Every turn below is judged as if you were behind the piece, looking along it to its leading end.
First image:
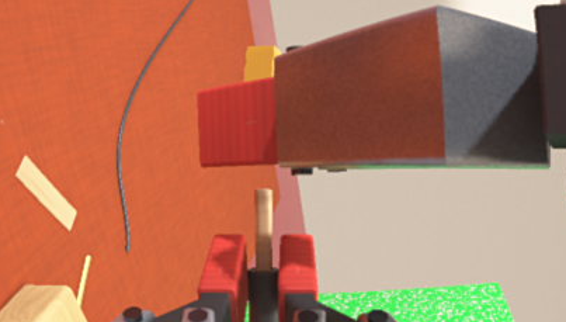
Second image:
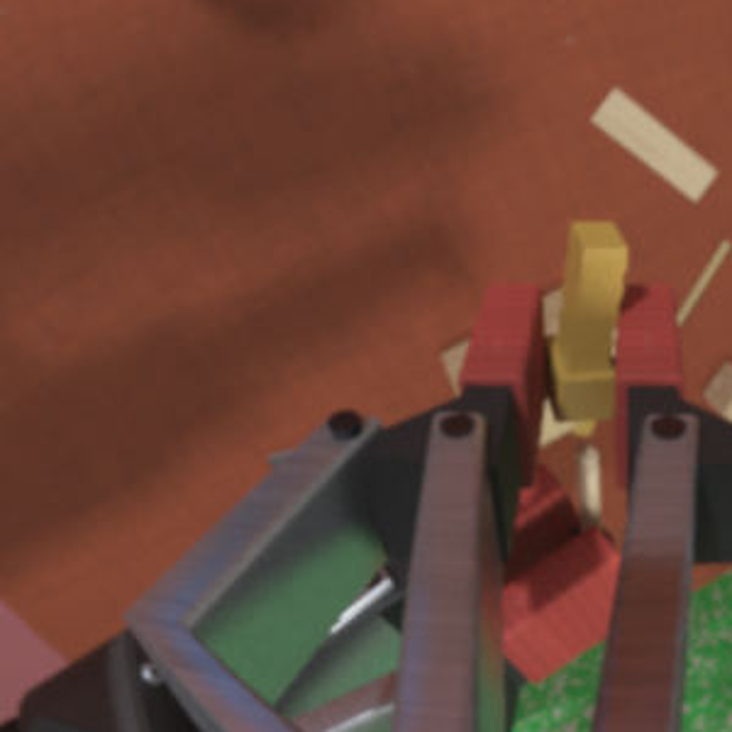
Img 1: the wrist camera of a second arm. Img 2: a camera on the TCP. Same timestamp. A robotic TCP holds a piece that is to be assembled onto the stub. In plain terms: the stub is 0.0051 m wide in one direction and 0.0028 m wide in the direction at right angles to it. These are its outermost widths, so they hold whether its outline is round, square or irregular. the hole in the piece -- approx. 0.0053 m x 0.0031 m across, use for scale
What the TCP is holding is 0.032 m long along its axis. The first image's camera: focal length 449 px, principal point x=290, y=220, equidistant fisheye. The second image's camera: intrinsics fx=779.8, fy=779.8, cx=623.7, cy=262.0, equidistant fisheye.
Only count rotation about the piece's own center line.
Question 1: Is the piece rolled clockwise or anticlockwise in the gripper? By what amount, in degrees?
Anticlockwise, 16.5 deg
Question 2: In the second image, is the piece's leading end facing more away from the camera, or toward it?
Away
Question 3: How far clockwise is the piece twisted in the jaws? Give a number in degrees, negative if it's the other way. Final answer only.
-16.5
